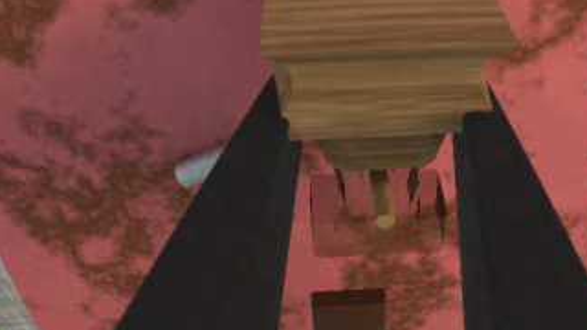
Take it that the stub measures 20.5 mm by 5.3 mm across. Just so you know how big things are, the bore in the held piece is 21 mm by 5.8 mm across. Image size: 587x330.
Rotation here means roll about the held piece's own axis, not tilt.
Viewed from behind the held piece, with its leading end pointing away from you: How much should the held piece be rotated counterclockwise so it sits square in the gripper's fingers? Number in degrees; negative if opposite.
-6

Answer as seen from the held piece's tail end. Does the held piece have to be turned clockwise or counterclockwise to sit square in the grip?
Clockwise

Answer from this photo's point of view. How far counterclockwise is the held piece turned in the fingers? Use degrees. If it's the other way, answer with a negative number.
6

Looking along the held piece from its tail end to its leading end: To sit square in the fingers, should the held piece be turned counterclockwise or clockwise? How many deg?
Clockwise, 6°
